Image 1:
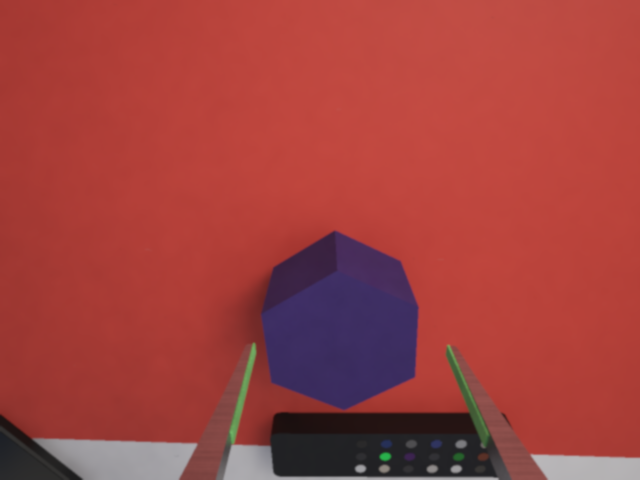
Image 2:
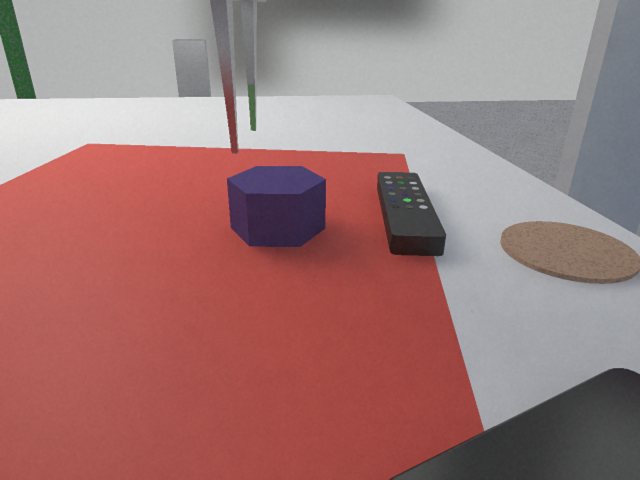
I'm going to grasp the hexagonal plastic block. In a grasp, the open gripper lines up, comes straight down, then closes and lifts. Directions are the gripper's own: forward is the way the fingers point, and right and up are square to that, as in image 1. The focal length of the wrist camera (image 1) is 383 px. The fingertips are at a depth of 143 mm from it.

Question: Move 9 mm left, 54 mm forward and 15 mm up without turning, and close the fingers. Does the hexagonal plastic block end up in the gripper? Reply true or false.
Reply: false

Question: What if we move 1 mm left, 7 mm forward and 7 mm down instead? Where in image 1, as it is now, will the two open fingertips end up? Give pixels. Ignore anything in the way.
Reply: (257, 348) and (435, 350)

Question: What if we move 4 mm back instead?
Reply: (253, 355) and (449, 357)

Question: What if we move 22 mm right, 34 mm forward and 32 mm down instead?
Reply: (316, 354) and (462, 355)

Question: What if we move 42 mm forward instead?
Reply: (270, 288) and (420, 289)
